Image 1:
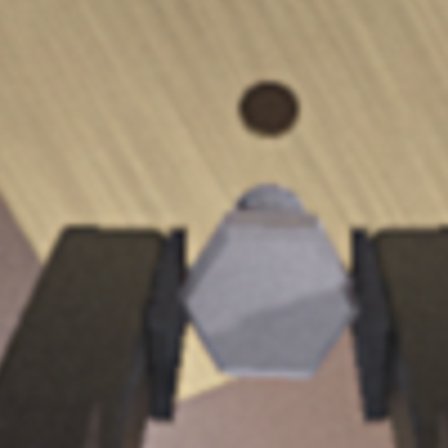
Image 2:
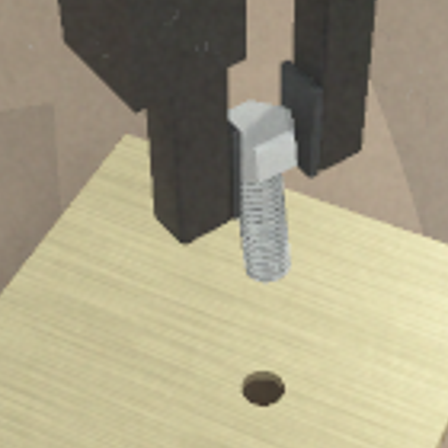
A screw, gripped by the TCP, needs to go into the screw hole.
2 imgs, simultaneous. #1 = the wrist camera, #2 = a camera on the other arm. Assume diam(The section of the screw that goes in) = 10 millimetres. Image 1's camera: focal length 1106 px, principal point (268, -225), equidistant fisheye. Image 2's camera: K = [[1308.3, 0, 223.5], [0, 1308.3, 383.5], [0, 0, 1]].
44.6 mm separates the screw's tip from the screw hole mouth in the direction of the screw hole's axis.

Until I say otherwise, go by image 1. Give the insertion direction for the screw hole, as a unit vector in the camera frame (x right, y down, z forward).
[0.00, 0.00, 1.00]
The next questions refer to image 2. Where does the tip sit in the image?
(268, 268)
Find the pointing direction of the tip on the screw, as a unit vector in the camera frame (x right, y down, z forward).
[0.11, 0.69, 0.72]
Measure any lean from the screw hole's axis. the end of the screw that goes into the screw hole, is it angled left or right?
right
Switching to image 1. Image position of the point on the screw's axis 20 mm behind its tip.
(268, 260)
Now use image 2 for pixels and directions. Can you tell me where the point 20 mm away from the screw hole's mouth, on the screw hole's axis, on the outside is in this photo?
(264, 336)
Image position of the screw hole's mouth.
(262, 388)
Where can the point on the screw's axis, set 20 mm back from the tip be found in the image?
(259, 193)
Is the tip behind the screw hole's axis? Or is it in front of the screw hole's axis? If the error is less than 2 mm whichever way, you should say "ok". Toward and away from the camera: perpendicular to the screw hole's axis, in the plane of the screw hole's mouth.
ok
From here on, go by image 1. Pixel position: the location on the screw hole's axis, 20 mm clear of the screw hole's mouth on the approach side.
(269, 149)
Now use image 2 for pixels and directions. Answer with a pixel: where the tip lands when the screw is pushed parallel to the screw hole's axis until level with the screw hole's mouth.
(265, 391)
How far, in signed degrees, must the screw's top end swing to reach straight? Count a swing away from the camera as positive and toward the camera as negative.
-7°
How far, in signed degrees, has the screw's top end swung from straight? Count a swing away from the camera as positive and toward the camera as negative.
+7°
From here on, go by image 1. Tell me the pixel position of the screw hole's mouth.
(269, 109)
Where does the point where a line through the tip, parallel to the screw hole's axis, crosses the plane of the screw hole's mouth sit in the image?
(268, 115)
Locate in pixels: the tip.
(268, 218)
